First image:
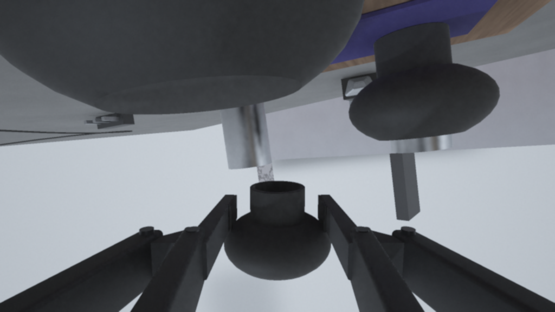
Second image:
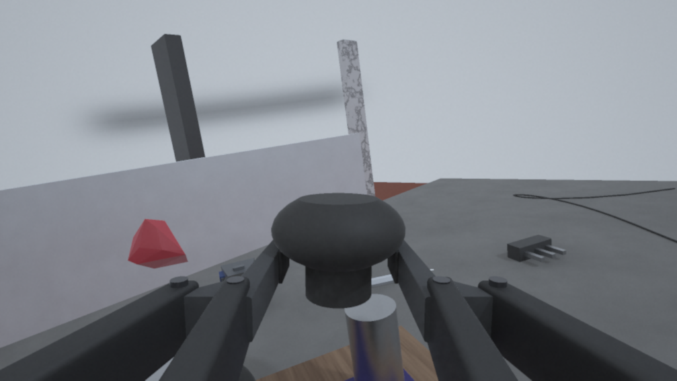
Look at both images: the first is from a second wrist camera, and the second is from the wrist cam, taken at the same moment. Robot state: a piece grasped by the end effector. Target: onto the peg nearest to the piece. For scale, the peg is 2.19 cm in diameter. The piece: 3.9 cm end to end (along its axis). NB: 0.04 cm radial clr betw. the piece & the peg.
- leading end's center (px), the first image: (277, 186)
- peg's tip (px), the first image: (250, 165)
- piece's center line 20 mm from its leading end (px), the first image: (277, 226)
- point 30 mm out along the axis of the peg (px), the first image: (258, 224)
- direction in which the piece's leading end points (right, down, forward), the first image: [0.00, -0.99, -0.12]
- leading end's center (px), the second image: (338, 293)
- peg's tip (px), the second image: (370, 306)
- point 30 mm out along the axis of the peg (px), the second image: (361, 239)
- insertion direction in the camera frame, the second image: [0.13, 0.98, 0.17]
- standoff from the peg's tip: 11 mm
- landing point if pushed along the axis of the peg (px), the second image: (341, 318)
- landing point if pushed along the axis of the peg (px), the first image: (274, 163)
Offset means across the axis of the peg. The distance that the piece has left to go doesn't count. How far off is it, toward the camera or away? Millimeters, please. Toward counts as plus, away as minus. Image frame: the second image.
+6 mm
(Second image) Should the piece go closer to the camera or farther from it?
Farther
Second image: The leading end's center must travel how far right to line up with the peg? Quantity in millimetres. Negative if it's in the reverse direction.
+12
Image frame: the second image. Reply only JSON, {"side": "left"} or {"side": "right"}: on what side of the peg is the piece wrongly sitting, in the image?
{"side": "left"}
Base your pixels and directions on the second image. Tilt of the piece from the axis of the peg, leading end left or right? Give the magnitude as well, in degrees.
7.7 degrees left
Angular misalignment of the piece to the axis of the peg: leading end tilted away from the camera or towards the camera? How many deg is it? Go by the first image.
3.8 degrees towards
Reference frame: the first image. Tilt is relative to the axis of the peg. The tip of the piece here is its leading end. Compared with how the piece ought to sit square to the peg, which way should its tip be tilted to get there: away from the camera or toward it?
Away from the camera
